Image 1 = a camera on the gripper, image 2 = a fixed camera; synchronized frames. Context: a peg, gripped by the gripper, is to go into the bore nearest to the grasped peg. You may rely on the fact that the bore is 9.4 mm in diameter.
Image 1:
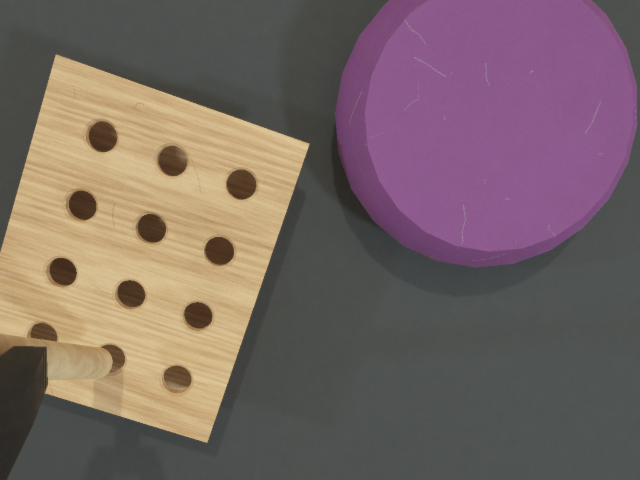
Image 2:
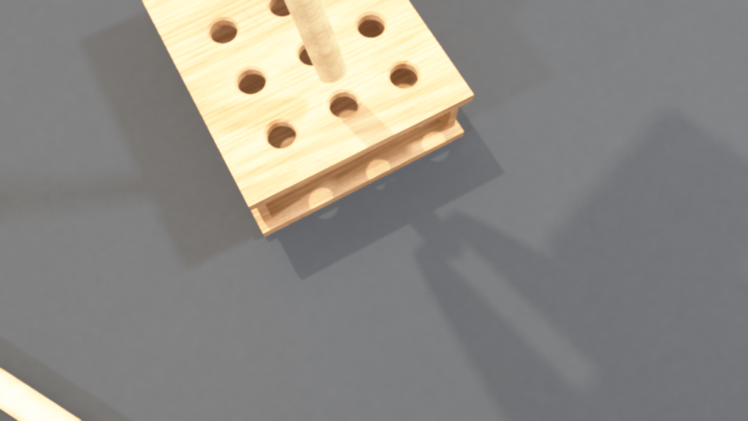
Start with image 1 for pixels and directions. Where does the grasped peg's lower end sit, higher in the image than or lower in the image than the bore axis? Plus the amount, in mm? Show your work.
Tip at [96, 363], bore at [109, 359]
Gap along the axis ≈ 13.5 mm
Pushed straight in, it lands at [110, 348]
Its miss has a component of 11.4 px up in the image
Scale that way ≈ 3.03 px/mm
Offset = 11.4 / 3.03 = 3.8 mm
Answer: Higher, 3.8 mm

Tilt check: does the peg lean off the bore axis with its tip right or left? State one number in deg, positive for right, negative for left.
-1

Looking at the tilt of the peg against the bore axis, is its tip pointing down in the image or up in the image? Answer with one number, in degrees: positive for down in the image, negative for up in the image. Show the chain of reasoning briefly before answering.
Tip at [96, 363]
30 mm back along its center line: [61, 361]
If it were straight, that would be at [58, 405]
The difference has a component of 41.1 px up in the image
At about 3.86 px/mm, that's 41.1 / 3.86 = 10.6 mm
Its back end leans asin(10.6 / 30) = 21° that way, so its tip points down in the image
Answer: 21
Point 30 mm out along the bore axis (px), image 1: [76, 397]
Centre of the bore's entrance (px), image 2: [343, 103]
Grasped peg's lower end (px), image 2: [333, 72]
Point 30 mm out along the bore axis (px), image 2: [337, 48]
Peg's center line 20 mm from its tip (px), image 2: [310, 18]
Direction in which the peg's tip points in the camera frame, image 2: [0.26, 0.57, 0.78]
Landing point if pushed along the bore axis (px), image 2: [335, 96]

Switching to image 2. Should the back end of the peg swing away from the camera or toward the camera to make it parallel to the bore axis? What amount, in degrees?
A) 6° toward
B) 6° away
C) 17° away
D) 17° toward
D
